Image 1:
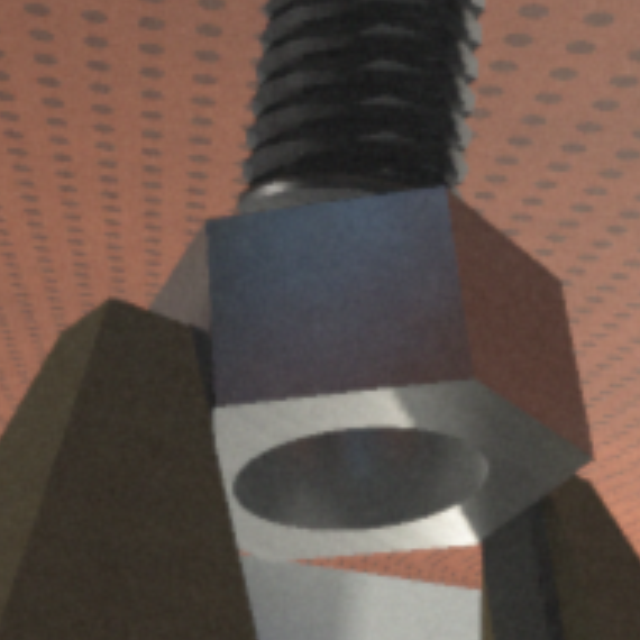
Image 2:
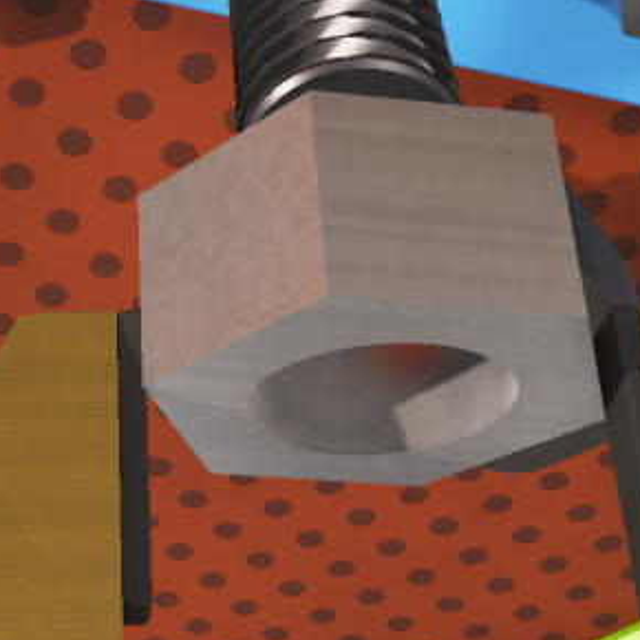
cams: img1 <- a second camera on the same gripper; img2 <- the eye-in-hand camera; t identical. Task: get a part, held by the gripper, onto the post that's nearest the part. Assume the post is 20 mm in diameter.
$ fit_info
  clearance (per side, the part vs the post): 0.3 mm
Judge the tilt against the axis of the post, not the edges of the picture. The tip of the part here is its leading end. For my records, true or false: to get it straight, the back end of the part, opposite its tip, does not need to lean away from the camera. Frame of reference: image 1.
False
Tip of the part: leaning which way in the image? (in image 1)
Left
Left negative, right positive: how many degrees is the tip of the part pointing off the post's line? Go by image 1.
-11°
